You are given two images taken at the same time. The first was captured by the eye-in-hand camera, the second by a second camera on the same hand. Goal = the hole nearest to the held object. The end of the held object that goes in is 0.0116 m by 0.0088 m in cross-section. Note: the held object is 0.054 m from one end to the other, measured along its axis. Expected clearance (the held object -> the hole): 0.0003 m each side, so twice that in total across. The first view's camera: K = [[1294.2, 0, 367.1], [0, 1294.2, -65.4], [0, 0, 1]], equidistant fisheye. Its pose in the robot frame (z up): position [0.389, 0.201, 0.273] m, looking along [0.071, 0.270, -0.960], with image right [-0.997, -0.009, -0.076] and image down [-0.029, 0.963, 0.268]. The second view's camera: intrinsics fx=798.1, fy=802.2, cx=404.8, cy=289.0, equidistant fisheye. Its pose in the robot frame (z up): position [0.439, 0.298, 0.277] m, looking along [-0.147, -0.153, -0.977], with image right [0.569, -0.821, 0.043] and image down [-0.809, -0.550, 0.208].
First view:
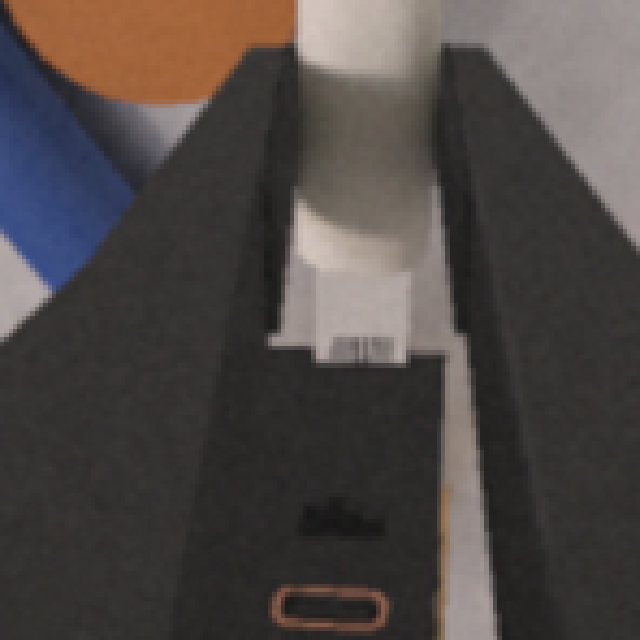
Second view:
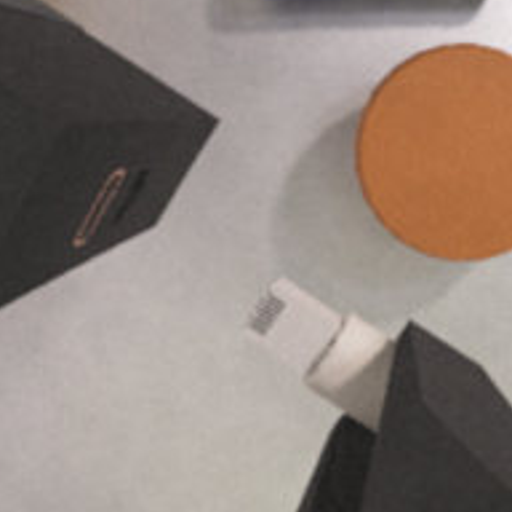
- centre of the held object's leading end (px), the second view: (260, 303)
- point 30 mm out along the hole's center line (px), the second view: (260, 283)
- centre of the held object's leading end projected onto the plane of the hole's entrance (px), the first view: (361, 529)
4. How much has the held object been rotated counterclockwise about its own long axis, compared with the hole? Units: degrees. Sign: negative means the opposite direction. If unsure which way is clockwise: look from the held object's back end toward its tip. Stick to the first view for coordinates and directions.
+4.4
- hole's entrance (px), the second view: (130, 197)
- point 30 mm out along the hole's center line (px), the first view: (340, 353)
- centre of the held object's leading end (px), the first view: (360, 349)
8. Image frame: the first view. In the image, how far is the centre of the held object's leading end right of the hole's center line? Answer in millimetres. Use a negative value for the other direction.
+3
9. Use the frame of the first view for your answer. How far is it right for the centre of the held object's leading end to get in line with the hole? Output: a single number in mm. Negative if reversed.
-3
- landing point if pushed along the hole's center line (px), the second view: (120, 210)
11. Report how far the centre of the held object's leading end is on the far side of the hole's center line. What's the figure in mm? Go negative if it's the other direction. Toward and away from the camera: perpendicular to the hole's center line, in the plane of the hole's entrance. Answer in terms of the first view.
-2
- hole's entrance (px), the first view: (342, 521)
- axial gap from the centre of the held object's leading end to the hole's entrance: 32 mm
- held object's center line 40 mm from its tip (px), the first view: (368, 64)
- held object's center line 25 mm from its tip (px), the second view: (368, 376)
